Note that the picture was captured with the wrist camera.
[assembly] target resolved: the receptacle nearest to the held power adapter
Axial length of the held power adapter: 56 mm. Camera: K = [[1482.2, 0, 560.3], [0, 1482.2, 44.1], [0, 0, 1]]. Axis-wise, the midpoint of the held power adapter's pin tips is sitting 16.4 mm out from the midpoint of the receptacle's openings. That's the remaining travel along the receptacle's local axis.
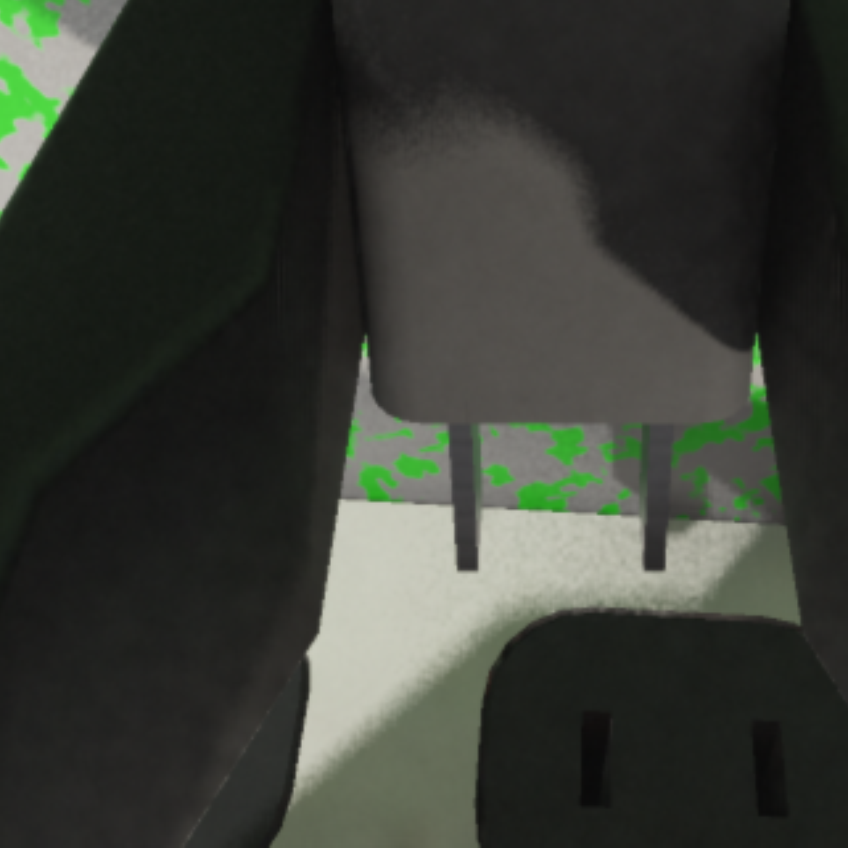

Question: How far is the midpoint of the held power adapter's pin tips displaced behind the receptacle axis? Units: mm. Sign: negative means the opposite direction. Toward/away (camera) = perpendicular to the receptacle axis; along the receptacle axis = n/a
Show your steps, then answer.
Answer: Leading end at [560, 536], receptacle at [683, 762]
Gap along the axis ≈ 16.4 mm
Pushed straight in, it lands at [549, 659]
Its miss has a component of 75.6 px away from the viewer
Scale that way ≈ 12.86 px/mm
Offset = 75.6 / 12.86 = 5.9 mm
Answer: 5.9
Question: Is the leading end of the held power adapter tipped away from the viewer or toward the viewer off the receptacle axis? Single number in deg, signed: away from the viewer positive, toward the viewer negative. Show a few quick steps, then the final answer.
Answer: Leading end at [560, 536]
30 mm back along its center line: [560, 207]
If it were straight, that would be at [588, 237]
The difference has a component of 26.8 px away from the viewer
At about 12.34 px/mm, that's 26.8 / 12.34 = 2.2 mm
Its rear end leans asin(2.2 / 30) = 4° that way, so its leading end points toward the viewer
Answer: -4
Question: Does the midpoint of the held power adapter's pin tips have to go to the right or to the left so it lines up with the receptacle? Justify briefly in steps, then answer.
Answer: Leading end at [560, 536], receptacle at [683, 762]
Gap along the axis ≈ 16.4 mm
Pushed straight in, it lands at [549, 659]
Its miss has a component of 147.6 px to the left
Scale that way ≈ 13.4 px/mm
Offset = 147.6 / 13.4 = 11.0 mm
Answer: right
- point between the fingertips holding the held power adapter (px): [560, 102]
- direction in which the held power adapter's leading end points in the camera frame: [0.00, 0.83, 0.56]
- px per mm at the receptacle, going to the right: 13.8
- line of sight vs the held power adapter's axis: 38°
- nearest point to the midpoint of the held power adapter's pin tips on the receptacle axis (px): [709, 643]
